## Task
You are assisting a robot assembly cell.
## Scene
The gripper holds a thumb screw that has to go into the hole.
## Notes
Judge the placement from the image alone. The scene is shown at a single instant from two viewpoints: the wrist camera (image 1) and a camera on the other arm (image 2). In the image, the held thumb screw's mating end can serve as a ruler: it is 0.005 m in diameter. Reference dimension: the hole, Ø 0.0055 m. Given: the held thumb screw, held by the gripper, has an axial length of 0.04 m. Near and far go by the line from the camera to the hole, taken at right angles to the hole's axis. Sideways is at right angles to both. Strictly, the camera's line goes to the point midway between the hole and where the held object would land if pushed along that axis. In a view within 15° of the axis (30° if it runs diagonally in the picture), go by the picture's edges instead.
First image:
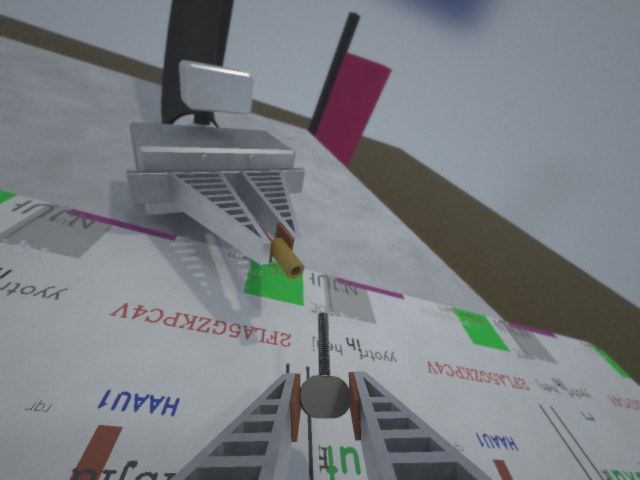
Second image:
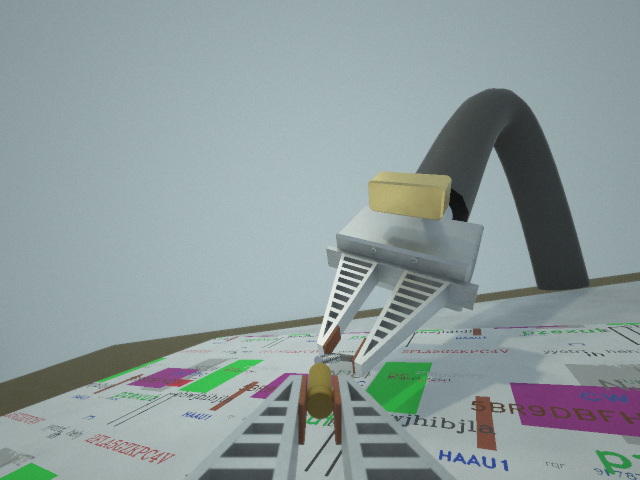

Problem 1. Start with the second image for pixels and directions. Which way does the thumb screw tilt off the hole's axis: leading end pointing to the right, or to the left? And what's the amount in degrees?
left, 27 degrees
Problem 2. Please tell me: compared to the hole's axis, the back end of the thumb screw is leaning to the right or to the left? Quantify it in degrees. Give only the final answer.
right, 27 degrees
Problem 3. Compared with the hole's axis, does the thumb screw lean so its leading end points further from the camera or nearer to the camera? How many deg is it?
nearer, 19 degrees
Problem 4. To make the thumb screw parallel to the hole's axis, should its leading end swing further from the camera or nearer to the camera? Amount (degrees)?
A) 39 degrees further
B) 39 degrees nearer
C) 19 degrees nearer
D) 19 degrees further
D
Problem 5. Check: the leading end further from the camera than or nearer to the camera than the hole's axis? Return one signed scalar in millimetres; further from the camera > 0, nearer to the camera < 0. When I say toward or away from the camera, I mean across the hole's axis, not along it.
5.2
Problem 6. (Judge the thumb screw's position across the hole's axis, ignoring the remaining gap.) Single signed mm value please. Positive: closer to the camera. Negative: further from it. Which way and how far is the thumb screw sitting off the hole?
-5.2
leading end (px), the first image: [323, 314]
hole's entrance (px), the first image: [296, 271]
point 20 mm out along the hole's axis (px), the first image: [316, 298]
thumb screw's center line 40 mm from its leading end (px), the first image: [325, 417]
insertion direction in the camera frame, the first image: [-0.53, -0.54, 0.66]
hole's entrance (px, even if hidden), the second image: [319, 373]
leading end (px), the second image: [317, 360]
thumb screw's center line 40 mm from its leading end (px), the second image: [345, 356]
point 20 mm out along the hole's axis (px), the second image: [319, 355]
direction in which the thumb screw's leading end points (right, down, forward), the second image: [-0.45, -0.30, -0.84]
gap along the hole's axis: 25.2 mm
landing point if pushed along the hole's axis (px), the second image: [317, 385]
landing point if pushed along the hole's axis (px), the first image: [296, 278]
